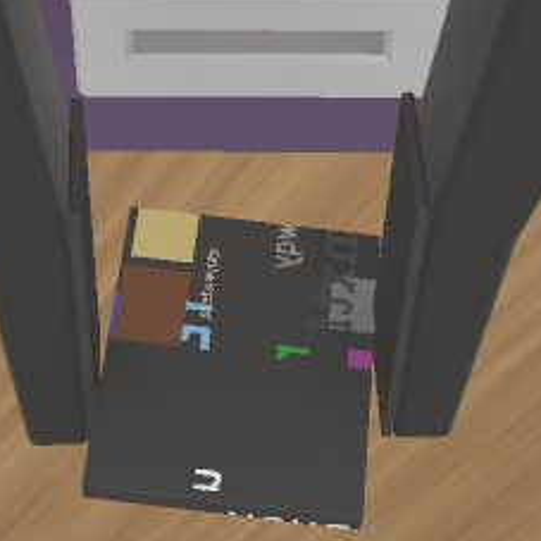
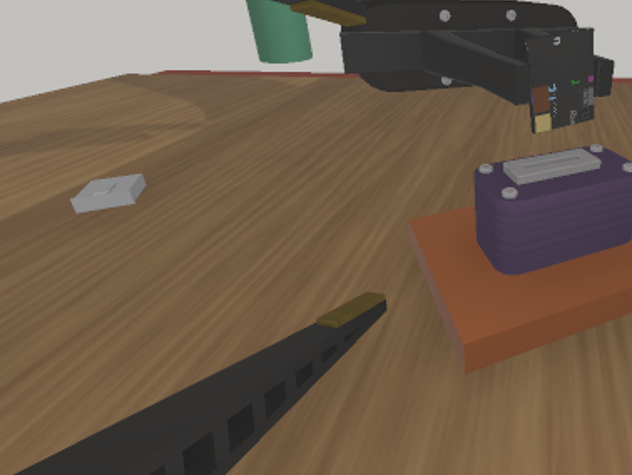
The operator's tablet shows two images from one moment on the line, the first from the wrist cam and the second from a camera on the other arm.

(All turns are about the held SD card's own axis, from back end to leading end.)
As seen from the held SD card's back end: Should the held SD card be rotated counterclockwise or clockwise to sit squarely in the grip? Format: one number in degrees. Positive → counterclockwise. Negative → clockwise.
3

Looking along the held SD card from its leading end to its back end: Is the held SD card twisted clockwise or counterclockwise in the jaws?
Counterclockwise

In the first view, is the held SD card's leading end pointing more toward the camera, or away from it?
Away

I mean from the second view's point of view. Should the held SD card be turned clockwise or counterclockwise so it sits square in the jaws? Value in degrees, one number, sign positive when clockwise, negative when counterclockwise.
-3

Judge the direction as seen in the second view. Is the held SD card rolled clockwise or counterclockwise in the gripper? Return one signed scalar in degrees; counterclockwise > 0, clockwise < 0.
-3
